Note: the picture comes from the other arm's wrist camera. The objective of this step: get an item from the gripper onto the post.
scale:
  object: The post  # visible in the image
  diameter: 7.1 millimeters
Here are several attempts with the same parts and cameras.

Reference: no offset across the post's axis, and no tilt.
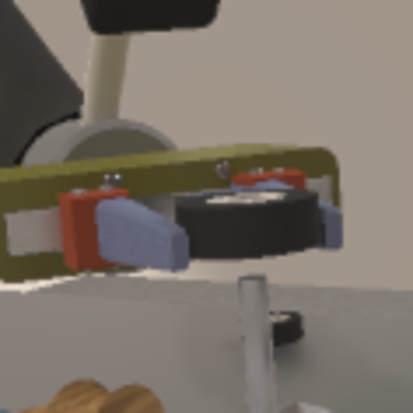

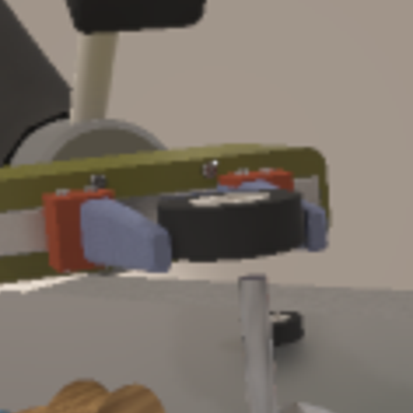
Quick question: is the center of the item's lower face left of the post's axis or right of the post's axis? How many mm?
left, 4.0 mm

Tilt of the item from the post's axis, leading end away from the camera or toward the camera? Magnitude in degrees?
0°

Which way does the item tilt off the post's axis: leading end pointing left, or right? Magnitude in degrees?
0°

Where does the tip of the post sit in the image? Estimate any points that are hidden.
[252, 277]

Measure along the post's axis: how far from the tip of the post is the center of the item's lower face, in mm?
7.7 mm

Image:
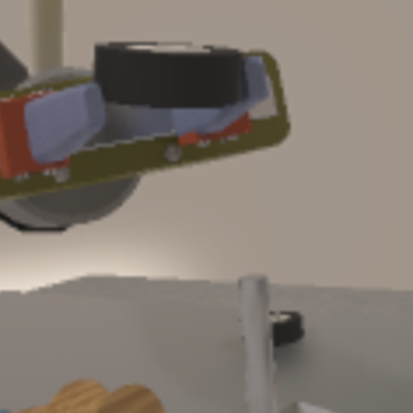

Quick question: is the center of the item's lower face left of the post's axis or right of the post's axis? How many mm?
left, 16.7 mm

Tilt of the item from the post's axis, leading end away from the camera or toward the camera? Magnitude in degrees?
away, 6°

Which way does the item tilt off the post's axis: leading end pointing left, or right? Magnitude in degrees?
left, 8°

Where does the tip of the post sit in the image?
[252, 277]

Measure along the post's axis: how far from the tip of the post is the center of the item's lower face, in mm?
44.2 mm

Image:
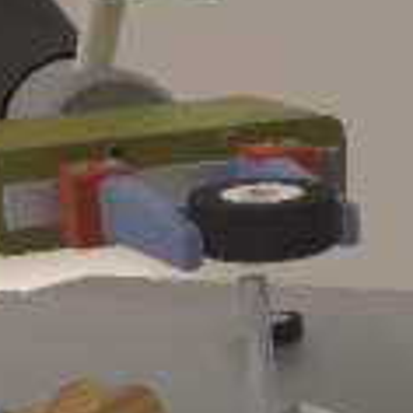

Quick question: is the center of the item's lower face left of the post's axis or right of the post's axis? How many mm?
right, 3.3 mm

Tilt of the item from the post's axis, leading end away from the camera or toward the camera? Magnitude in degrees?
away, 6°

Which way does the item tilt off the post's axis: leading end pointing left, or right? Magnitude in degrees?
left, 2°

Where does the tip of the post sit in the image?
[252, 277]

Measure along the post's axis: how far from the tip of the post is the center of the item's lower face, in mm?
9.3 mm

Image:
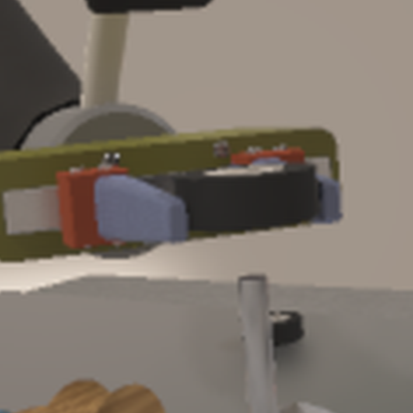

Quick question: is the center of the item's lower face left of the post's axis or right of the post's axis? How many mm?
right, 0.1 mm

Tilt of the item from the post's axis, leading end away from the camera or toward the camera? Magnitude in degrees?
0°

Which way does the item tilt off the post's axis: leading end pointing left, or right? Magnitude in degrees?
0°

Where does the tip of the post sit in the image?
[252, 277]

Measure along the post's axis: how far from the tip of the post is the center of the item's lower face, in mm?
13.8 mm

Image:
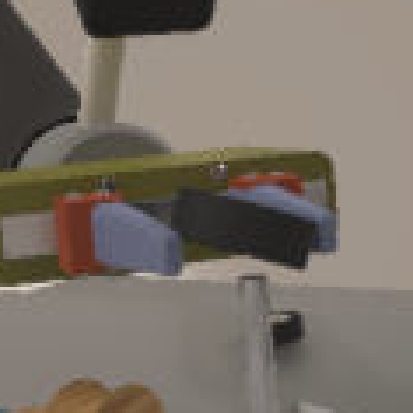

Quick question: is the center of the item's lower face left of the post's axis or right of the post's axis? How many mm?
left, 3.6 mm

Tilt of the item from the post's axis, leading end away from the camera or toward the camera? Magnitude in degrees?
toward, 9°

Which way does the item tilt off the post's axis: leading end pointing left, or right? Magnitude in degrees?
left, 20°

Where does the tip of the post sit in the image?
[252, 277]

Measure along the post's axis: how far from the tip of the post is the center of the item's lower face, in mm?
6.2 mm

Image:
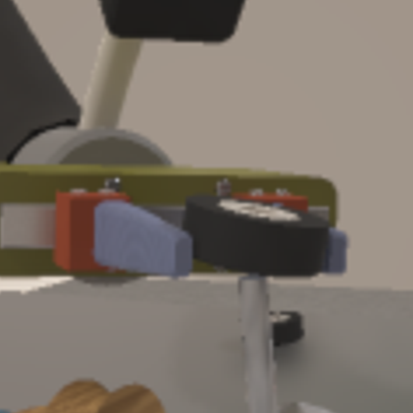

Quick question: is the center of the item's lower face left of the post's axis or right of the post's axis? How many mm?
left, 0.3 mm

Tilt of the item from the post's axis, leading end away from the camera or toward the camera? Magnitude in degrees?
away, 1°

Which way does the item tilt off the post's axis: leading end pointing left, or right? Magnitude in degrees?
left, 15°

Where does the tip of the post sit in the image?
[252, 277]

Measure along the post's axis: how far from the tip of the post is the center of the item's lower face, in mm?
5.0 mm

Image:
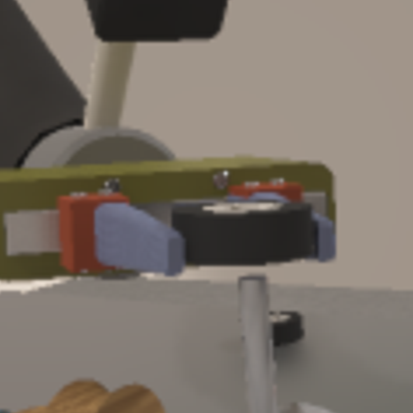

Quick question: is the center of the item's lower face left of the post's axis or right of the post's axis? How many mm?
left, 1.6 mm

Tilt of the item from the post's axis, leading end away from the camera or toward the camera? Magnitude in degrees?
toward, 1°

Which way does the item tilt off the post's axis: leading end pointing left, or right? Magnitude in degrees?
left, 3°

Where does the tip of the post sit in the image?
[252, 277]

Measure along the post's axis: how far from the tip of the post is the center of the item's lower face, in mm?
4.5 mm
